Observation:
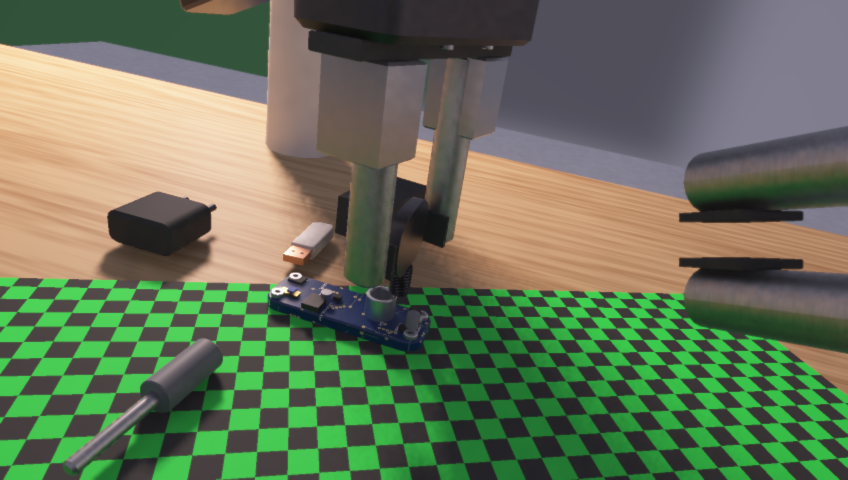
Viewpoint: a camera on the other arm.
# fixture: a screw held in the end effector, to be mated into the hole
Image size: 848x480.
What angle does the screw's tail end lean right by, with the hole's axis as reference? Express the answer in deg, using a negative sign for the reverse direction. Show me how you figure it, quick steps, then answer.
Bottom at [398, 292]
30 mm back along its center line: [407, 235]
If it were straight, that would be at [407, 235]
The difference has a component of 0.2 px left
At about 2.22 px/mm, that's 0.2 / 2.22 = 0.1 mm
Its tail end leans asin(0.1 / 30) = 0° that way
Final answer: 0
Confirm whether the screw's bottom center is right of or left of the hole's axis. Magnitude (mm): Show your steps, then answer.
Bottom at [398, 292], hole at [381, 293]
Gap along the axis ≈ 1.6 mm
Pushed straight in, it lands at [398, 294]
Its miss has a component of 16.3 px right
Scale that way ≈ 2.11 px/mm
Offset = 16.3 / 2.11 = 7.7 mm
Final answer: right, 7.7 mm
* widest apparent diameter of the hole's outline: 23 px
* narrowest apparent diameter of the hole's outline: 12 px
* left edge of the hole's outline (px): [370, 292]
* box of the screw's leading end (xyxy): [388, 286, 408, 297]
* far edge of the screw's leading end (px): [399, 287]
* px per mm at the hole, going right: 2.1
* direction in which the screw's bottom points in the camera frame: [-0.15, 0.90, 0.41]
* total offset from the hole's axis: 7.8 mm
